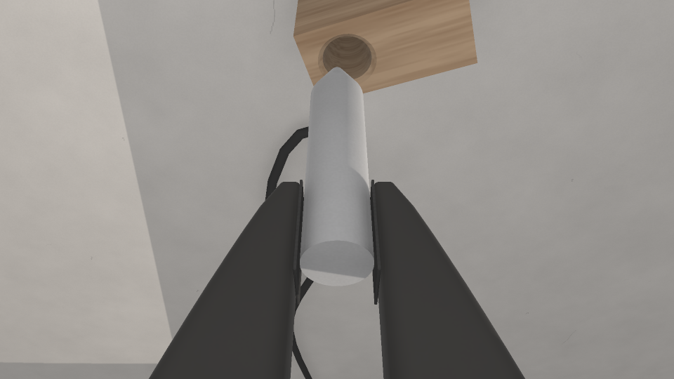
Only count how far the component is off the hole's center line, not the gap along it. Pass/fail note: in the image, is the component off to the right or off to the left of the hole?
Off to the left
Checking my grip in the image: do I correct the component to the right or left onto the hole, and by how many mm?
Right, 4 mm
